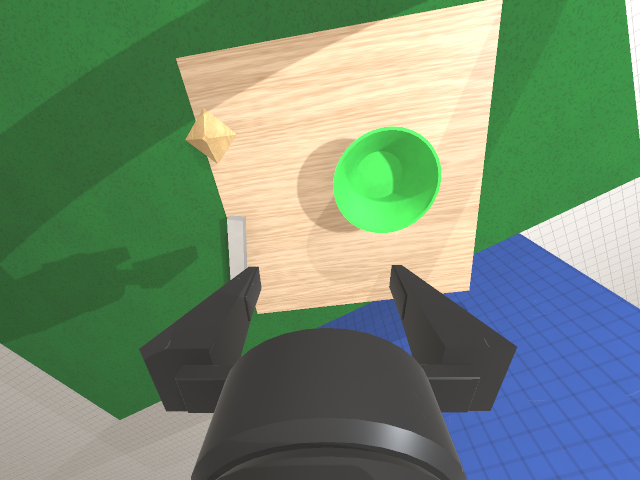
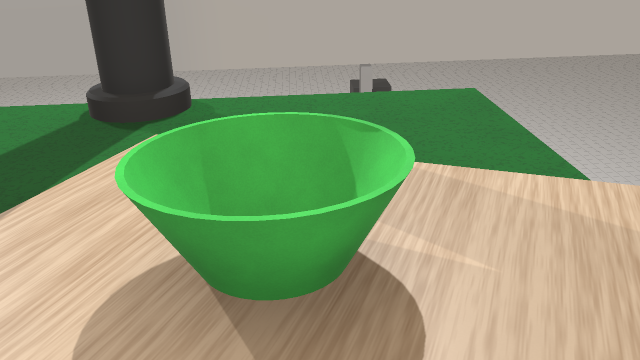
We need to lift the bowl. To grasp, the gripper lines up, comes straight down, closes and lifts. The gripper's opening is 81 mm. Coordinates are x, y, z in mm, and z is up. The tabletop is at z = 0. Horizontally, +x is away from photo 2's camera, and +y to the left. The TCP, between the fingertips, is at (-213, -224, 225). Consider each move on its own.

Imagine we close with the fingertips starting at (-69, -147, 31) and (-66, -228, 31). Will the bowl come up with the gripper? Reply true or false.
false

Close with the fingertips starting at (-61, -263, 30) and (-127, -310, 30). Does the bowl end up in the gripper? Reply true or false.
false
